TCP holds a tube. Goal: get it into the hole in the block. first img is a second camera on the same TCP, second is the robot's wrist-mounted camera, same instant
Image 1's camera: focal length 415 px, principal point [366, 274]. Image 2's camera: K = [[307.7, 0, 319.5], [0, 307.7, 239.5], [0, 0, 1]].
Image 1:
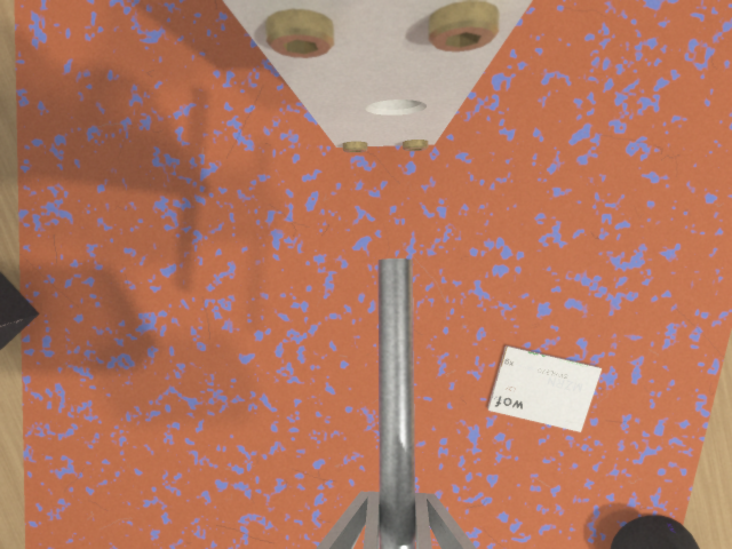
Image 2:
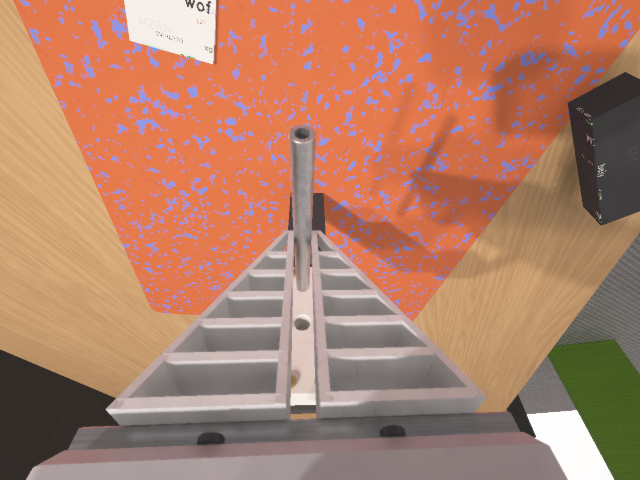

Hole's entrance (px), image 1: [395, 107]
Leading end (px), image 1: [395, 260]
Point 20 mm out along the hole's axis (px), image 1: [397, 223]
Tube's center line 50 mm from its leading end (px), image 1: [397, 522]
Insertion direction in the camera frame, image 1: [-0.02, -0.99, -0.14]
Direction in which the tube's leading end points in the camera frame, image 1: [0.00, -1.00, 0.07]
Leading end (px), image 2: [302, 286]
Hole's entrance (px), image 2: [302, 322]
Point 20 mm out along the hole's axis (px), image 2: [302, 304]
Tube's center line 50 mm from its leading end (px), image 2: [302, 236]
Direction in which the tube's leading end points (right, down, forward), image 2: [-0.05, 0.51, 0.86]
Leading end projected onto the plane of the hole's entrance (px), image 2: [302, 312]
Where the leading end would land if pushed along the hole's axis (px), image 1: [393, 116]

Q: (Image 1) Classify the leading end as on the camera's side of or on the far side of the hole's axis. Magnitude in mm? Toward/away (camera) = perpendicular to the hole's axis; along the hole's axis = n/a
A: Far side, 6.5 mm

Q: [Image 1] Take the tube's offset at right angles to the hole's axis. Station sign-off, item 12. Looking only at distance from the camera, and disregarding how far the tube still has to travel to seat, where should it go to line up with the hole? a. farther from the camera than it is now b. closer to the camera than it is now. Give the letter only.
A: b

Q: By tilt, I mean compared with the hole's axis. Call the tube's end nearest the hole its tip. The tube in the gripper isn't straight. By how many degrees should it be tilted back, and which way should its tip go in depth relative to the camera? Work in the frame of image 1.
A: 12.4°, tip toward the camera

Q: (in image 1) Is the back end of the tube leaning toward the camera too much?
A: Yes

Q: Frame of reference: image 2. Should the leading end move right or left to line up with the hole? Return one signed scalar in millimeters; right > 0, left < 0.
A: -0.4

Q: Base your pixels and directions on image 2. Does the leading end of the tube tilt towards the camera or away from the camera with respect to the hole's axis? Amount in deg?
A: Away, 12.4 degrees
